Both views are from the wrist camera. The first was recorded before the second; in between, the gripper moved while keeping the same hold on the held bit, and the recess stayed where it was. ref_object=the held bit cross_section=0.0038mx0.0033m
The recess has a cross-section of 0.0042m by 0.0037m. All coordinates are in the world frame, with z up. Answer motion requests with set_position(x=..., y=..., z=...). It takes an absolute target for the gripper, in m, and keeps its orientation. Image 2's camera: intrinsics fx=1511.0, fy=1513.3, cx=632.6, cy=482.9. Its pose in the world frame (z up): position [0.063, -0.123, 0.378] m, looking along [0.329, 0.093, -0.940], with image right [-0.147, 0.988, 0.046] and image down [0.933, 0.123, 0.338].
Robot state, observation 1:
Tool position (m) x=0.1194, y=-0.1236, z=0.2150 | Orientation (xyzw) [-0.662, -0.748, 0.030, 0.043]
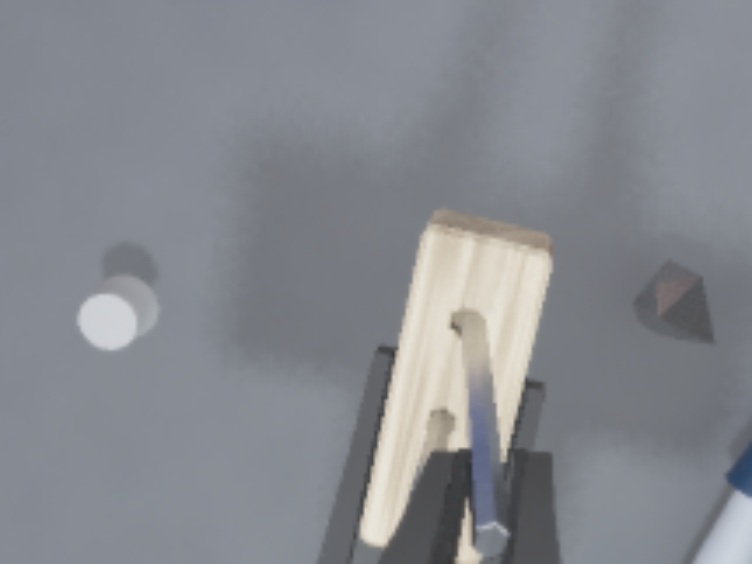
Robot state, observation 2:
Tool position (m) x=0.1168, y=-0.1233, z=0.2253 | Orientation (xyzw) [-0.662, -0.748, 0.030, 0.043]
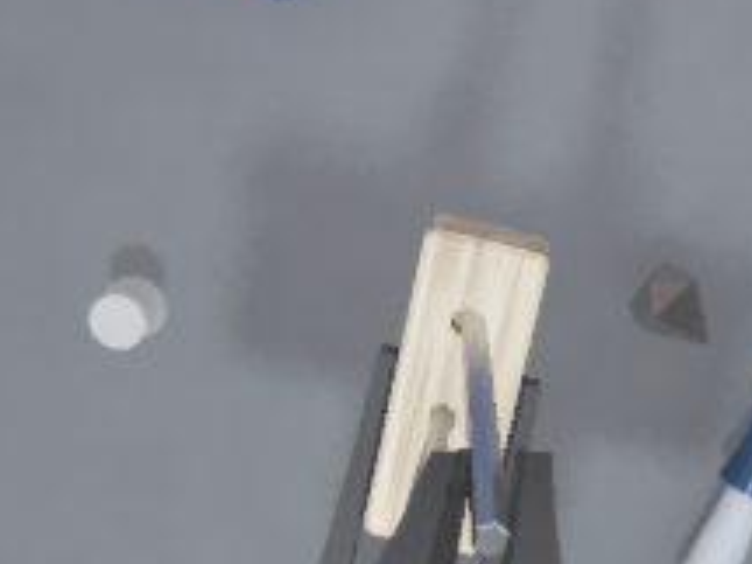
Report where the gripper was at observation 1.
x=0.1194, y=-0.1236, z=0.2150
